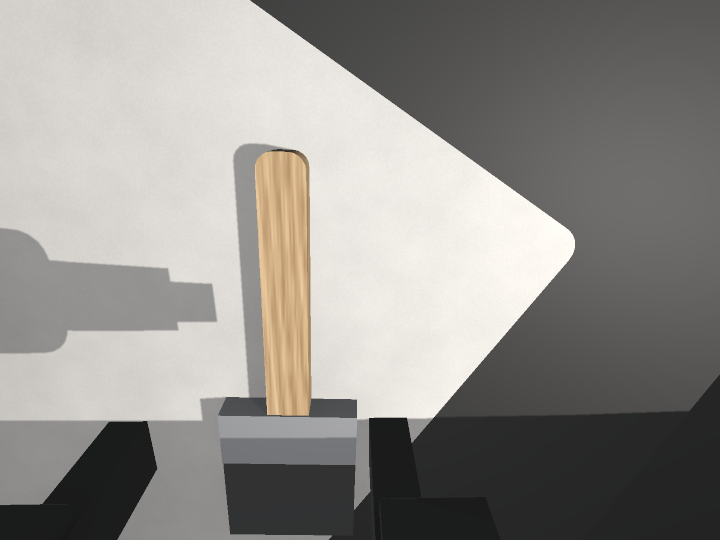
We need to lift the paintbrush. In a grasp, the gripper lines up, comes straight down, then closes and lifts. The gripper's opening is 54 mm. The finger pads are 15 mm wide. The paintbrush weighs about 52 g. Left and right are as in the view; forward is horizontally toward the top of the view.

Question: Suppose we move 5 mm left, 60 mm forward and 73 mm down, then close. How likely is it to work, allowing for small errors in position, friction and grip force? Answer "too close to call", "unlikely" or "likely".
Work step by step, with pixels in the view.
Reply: Open fingertips: (201, 166) and (349, 165)
Their height above the table: 5 mm
Way in: clear.
The fingers overlap it by 7 mm from their tips.
Width at the pads: 17 mm
Once gripped, the pads press on it head-on.
Weight: about 52 g
Center of mass: (290, 412), 108 mm horizontally from the middle of where it's gripped
The pads can hold that.
Answer: likely

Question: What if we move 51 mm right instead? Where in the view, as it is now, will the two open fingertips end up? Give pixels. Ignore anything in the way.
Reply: (358, 438) and (569, 435)

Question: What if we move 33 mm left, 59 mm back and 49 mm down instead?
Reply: (152, 470) and (284, 468)

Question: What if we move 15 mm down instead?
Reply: (178, 404) and (367, 401)

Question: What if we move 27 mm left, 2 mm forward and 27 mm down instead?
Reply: (105, 374) and (279, 371)
